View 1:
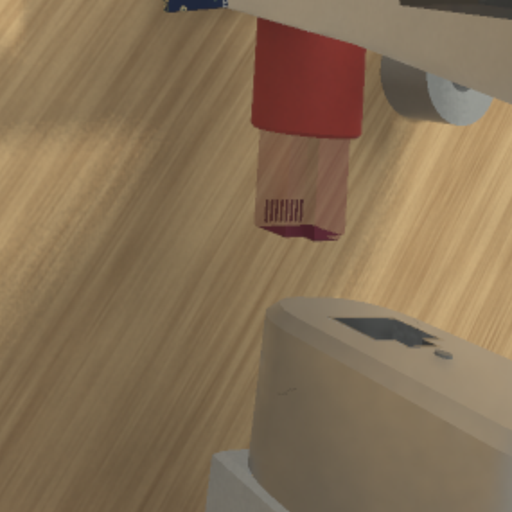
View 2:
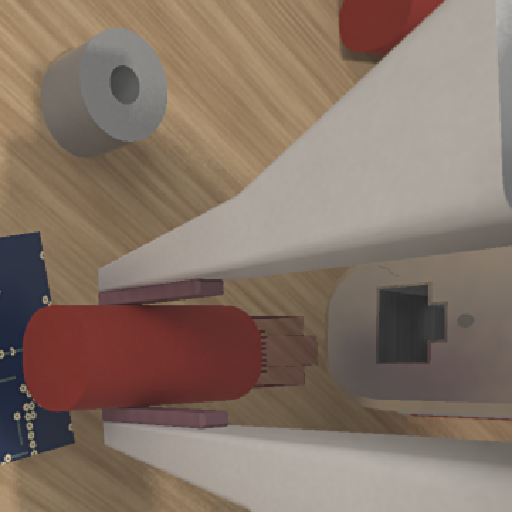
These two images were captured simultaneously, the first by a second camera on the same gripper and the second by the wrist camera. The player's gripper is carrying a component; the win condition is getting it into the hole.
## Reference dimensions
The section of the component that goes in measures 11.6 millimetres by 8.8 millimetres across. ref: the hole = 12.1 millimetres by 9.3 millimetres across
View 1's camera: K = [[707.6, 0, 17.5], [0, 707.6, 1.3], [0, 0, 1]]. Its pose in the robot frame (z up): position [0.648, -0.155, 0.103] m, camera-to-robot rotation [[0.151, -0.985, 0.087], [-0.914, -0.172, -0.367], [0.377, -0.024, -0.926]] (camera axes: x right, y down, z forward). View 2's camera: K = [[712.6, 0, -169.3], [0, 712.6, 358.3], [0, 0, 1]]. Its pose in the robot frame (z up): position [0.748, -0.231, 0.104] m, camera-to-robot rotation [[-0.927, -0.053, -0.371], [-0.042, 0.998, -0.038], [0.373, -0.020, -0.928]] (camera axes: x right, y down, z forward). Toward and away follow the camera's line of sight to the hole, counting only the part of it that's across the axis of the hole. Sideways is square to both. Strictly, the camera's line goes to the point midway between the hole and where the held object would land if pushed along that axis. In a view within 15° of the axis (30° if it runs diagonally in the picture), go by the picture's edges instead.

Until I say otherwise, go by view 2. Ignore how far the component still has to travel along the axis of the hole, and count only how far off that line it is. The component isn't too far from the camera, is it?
Yes, it is.
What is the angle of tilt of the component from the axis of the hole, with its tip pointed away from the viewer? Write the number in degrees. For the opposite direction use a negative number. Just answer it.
1
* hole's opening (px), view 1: x=385, y=328
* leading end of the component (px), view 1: x=298, y=230
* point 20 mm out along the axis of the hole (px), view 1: x=400, y=181
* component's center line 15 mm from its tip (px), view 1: x=304, y=132
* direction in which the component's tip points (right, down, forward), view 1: [-0.08, 1.00, -0.05]
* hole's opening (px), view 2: x=402, y=324
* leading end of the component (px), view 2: x=285, y=351
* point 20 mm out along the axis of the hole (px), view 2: x=319, y=315
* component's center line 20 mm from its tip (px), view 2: x=201, y=353
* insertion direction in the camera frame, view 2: [0.93, 0.05, 0.37]
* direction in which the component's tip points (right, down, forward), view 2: [0.93, -0.03, 0.38]
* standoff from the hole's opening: 0.0095 m
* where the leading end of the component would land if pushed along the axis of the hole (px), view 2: x=322, y=354
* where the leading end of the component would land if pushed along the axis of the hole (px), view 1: x=291, y=294
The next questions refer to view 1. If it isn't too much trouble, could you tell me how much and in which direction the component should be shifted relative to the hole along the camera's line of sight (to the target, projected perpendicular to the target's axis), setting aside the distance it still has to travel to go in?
5.2 mm toward the camera
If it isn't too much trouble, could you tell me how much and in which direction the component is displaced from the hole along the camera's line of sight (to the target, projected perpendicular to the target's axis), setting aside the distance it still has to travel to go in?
5.2 mm away from the camera
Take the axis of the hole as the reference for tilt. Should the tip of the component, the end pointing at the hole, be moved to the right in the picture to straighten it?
No
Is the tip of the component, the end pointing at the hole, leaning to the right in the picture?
Yes
